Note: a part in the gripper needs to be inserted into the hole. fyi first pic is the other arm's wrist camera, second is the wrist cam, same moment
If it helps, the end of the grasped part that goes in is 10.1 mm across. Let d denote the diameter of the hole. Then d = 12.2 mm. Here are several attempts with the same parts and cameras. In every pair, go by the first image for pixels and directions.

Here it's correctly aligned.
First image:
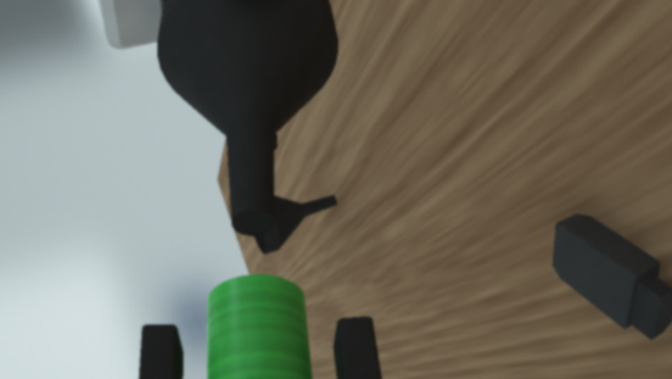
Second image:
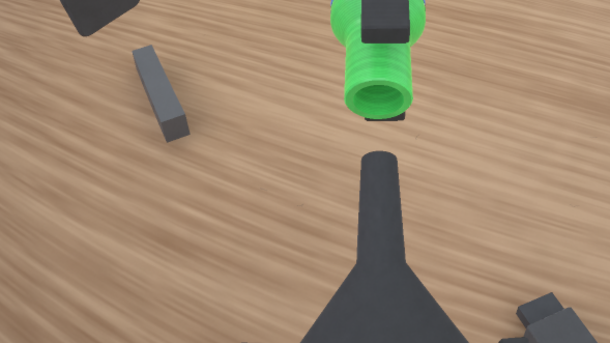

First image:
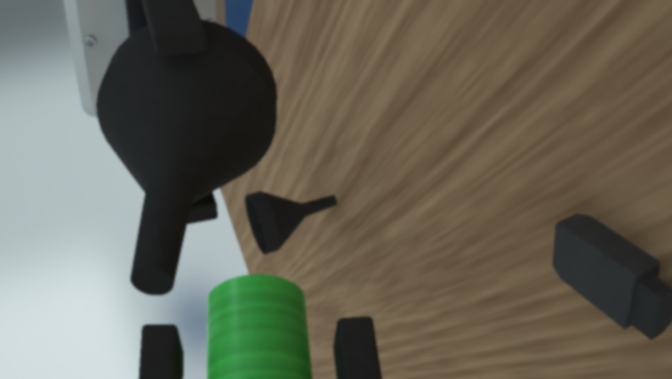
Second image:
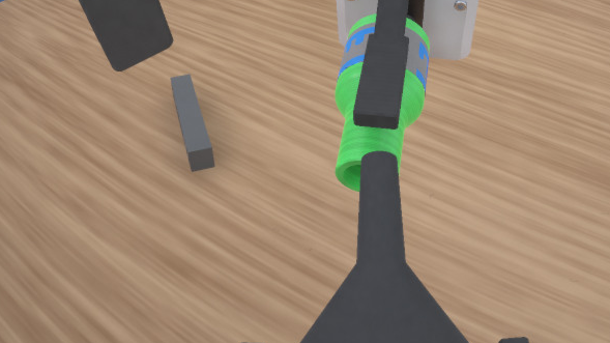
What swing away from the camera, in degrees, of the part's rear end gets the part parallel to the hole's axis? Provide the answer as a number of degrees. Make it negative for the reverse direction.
-7

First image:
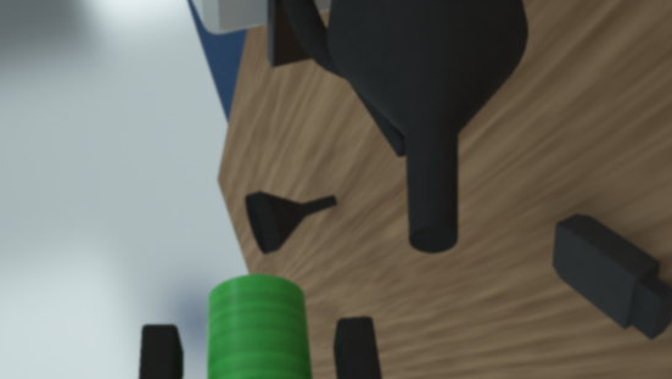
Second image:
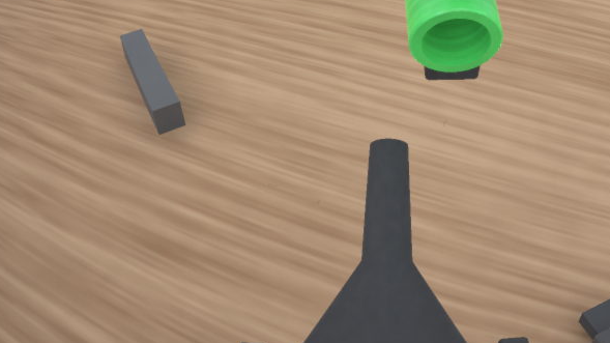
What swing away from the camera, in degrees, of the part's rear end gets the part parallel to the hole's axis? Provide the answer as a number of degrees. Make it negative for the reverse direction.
+2

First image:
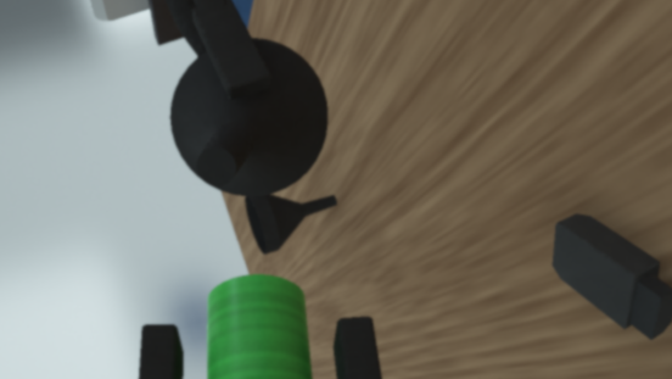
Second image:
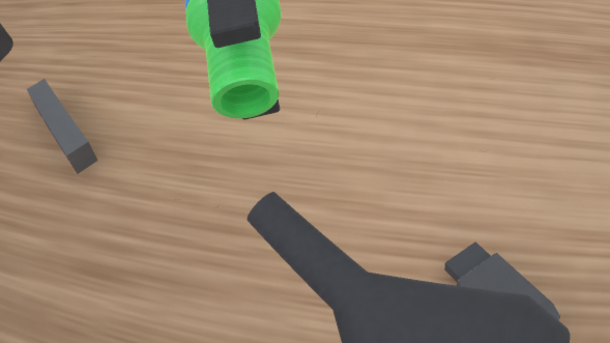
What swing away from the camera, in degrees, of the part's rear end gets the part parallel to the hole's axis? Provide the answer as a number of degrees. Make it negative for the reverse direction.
-33

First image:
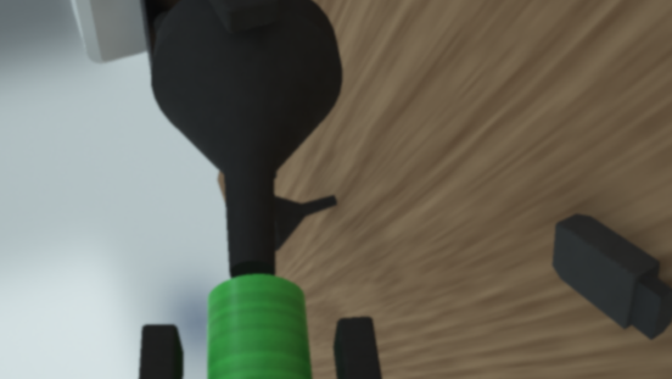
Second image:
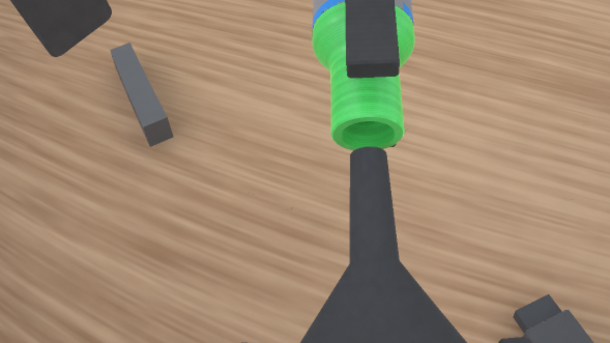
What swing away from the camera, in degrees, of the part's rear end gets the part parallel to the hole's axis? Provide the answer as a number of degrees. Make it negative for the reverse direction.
0
